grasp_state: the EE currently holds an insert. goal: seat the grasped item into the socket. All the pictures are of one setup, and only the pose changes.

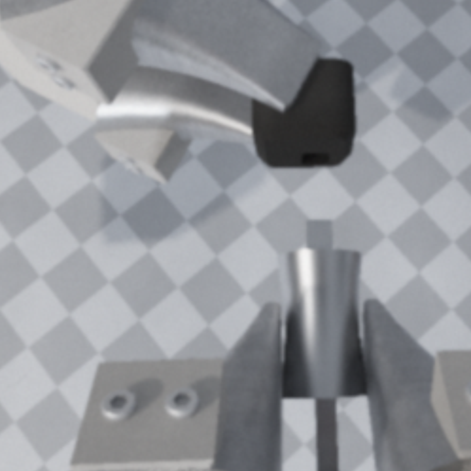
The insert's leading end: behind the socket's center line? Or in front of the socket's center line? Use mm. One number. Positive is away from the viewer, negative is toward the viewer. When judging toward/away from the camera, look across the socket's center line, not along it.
-12.1
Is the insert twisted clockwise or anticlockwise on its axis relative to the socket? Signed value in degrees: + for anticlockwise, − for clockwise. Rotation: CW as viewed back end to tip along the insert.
0
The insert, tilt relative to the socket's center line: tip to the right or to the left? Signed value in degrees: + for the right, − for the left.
0
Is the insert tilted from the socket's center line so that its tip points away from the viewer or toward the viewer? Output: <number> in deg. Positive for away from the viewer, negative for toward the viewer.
0
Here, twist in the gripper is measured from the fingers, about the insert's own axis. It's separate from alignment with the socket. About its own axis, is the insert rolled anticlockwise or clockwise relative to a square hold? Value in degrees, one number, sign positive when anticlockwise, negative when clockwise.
0
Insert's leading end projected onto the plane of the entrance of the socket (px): x=315, y=141

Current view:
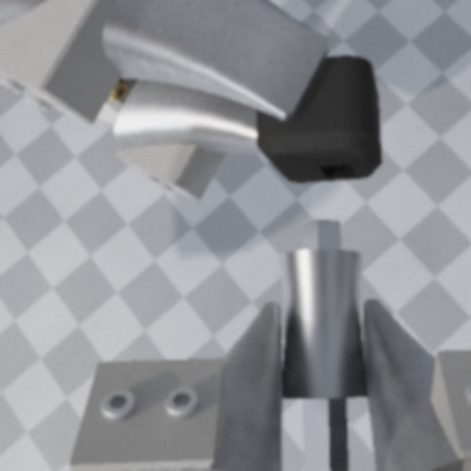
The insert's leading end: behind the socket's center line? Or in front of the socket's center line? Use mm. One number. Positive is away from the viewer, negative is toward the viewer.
+5.7
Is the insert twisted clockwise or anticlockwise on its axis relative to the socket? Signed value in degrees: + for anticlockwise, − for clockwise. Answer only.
-35
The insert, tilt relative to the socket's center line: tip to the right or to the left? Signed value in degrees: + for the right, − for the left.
0
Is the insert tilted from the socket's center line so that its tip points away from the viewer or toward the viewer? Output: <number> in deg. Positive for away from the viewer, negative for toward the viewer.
0
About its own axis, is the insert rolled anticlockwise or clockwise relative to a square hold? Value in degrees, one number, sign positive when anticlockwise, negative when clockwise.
-25
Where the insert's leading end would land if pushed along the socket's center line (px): x=319, y=179

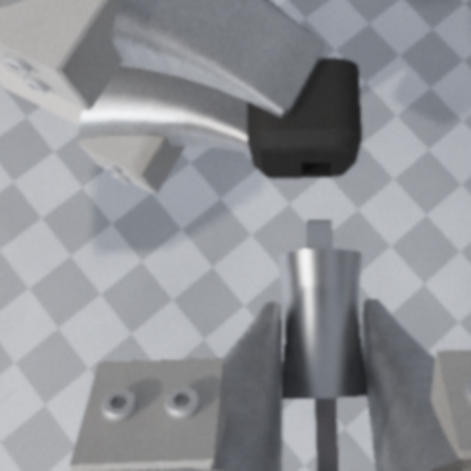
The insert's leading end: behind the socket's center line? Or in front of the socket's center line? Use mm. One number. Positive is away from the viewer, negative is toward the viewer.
0.0
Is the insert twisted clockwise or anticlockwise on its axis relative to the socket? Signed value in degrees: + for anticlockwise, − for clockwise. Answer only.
0
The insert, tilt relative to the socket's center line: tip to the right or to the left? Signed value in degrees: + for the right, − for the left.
0
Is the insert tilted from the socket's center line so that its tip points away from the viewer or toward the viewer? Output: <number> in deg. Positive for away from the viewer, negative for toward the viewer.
0
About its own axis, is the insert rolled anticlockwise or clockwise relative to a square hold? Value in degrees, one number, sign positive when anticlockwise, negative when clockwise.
0
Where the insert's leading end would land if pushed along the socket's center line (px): x=316, y=168

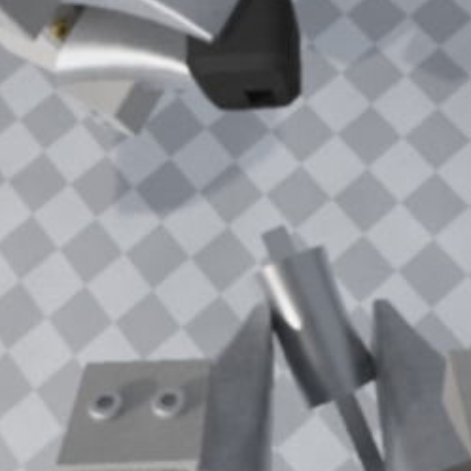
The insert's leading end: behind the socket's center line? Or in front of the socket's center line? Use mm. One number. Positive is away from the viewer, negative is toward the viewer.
-5.9
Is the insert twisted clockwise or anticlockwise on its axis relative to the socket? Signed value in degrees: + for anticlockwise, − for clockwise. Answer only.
-6
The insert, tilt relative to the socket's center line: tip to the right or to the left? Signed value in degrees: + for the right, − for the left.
-22
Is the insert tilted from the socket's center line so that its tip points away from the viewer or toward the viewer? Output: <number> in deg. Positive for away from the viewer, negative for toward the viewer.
-3
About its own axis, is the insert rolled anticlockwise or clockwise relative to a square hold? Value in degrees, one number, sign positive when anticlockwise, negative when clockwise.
-1
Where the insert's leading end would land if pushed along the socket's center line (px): x=270, y=86

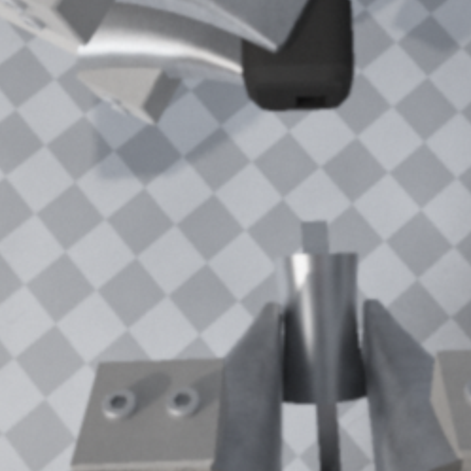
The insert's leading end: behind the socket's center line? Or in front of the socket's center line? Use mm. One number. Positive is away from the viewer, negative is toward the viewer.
-3.7
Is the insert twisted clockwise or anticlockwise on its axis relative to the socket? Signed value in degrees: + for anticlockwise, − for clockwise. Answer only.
-1
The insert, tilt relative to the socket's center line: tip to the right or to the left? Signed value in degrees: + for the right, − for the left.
-2
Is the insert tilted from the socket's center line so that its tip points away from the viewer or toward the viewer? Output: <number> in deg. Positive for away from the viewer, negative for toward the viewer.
0
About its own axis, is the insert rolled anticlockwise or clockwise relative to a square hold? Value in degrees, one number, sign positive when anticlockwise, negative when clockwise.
0
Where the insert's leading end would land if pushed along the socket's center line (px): x=309, y=96

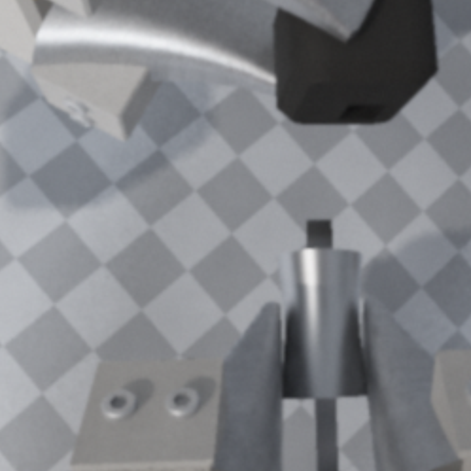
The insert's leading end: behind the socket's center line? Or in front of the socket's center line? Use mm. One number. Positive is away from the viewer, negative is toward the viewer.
+30.8
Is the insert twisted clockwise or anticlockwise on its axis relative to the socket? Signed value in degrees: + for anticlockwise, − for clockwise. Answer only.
+9
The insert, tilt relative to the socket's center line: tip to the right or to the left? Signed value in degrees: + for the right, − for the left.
+1
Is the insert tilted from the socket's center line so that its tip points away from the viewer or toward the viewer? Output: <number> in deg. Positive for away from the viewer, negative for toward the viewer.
+4
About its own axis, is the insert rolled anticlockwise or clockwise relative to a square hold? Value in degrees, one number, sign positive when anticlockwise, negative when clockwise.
0
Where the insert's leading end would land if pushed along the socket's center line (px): x=315, y=158

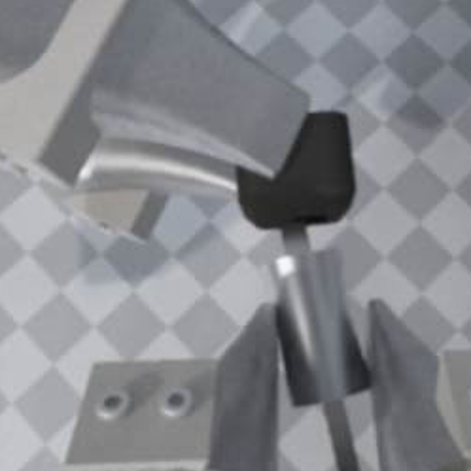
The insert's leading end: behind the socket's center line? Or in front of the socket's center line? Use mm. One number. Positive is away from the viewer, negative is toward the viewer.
+0.3
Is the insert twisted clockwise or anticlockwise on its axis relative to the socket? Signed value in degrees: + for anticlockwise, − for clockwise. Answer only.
0
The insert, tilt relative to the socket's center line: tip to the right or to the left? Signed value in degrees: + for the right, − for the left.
-7
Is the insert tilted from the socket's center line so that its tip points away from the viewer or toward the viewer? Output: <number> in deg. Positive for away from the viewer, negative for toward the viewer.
-3
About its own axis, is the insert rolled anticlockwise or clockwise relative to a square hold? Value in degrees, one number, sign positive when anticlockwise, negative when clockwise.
0
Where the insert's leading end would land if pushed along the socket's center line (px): x=291, y=222

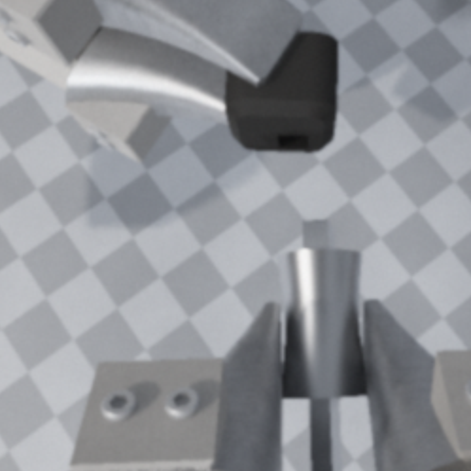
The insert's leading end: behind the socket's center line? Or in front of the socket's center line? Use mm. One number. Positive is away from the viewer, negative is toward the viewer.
-0.3
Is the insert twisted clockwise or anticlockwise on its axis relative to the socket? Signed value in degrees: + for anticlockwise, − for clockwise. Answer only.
+12
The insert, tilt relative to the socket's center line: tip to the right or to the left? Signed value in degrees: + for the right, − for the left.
-4
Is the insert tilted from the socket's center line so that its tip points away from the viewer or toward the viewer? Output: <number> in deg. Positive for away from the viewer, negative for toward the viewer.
0
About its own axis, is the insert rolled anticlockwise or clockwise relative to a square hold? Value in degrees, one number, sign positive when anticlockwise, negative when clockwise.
+12
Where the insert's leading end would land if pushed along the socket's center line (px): x=321, y=142
